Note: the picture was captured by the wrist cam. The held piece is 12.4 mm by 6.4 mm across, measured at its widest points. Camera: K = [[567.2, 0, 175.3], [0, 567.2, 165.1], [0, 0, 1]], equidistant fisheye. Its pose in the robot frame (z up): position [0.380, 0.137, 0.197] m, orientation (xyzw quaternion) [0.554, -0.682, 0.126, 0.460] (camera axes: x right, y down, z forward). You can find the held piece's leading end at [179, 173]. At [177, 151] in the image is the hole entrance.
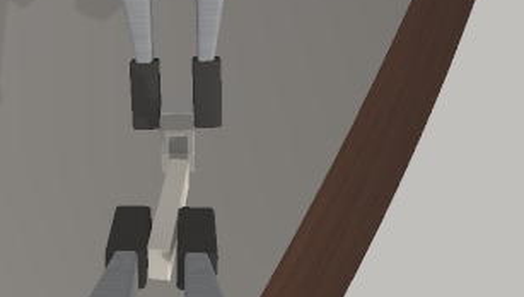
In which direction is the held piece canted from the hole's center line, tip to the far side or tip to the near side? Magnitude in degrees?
0 degrees
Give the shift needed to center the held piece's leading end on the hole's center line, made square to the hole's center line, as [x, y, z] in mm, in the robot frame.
[-2.8, 0.3, -0.8]
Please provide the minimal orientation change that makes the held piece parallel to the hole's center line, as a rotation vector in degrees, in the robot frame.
[7, 1, 0]
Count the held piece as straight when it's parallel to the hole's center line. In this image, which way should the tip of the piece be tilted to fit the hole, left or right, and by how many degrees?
Left, 7 degrees
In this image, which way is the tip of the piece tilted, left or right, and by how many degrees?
Right, 7 degrees
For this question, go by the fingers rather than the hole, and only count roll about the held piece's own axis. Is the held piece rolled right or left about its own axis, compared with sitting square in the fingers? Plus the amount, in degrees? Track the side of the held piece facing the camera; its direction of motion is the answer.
0 degrees
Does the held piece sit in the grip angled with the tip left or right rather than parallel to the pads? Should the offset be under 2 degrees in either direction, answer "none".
right
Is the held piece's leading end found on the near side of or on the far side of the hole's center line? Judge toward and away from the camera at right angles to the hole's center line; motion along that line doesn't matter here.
near side
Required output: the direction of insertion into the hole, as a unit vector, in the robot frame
[0.11, -0.77, -0.63]
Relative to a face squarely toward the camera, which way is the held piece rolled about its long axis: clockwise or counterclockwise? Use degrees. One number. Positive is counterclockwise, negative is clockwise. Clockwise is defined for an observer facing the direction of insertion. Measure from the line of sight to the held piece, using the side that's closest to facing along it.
10
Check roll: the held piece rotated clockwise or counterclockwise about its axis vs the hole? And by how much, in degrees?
clockwise, 3 degrees
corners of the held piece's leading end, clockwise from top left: [170, 157], [189, 159], [188, 188], [170, 186]
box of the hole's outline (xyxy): [167, 136, 187, 166]
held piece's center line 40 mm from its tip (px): [161, 253]
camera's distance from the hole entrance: 21.2 cm
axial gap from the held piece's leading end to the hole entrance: 17.6 mm
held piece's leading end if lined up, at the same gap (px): [176, 179]
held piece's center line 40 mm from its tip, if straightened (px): [178, 254]
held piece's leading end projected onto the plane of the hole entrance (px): [179, 145]
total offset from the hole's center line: 3.0 mm
